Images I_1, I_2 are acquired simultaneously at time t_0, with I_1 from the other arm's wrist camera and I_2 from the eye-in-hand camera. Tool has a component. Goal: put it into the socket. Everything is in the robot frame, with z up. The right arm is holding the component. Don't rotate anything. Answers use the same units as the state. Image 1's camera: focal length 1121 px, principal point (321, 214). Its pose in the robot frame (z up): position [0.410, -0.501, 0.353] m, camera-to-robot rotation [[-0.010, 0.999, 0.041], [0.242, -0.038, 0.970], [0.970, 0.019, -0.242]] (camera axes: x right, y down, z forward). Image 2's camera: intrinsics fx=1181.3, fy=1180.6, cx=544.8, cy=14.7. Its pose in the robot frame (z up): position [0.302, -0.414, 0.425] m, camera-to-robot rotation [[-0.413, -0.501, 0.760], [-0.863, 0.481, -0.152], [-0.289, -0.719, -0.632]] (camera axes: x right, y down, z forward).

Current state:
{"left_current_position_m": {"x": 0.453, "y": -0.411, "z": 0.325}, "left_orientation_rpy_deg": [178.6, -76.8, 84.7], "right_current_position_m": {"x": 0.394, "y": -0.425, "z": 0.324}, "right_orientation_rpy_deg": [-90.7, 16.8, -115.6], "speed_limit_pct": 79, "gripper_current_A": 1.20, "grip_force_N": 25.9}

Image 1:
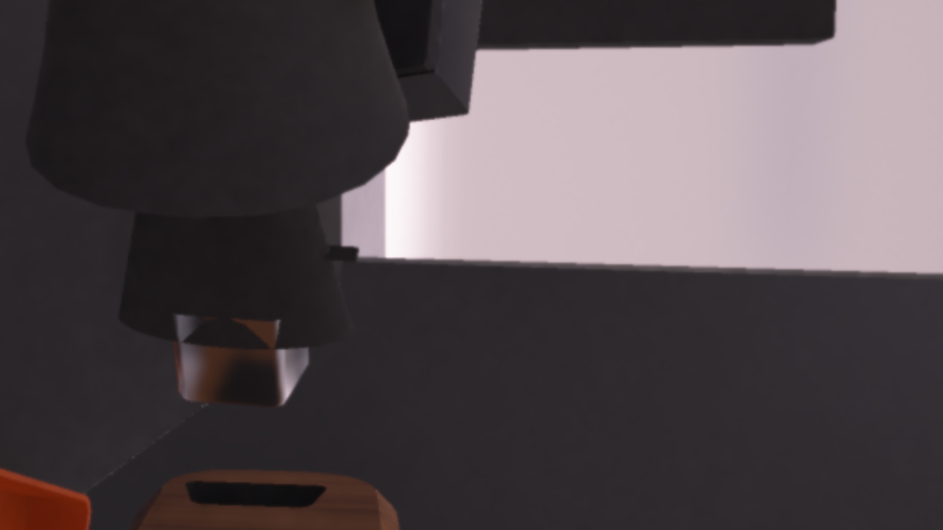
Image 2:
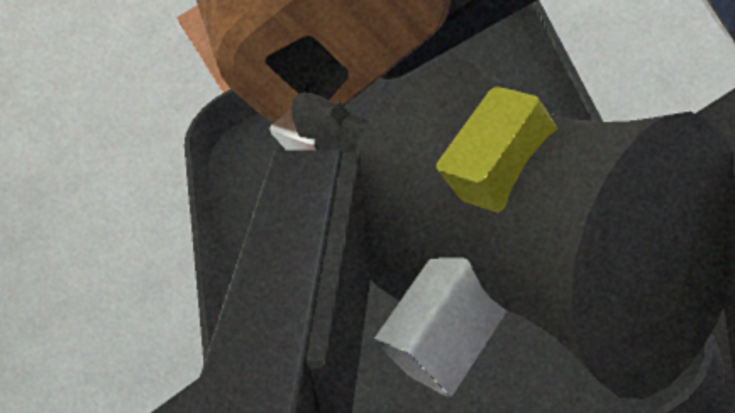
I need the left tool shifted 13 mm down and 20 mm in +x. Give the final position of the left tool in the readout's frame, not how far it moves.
{"x": 0.473, "y": -0.411, "z": 0.312}
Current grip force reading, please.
25.9 N
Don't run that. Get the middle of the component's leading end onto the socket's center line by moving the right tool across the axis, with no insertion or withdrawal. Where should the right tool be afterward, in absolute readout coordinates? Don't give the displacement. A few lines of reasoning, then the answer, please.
Now at {"x": 0.394, "y": -0.425, "z": 0.324}
Move by {"x": 0.000, "y": -0.004, "z": 0.003}
x: 0.394 + 0.000 = 0.394
y: -0.425 - 0.004 = -0.429
z: 0.324 + 0.003 = 0.327
Final answer: {"x": 0.394, "y": -0.429, "z": 0.327}
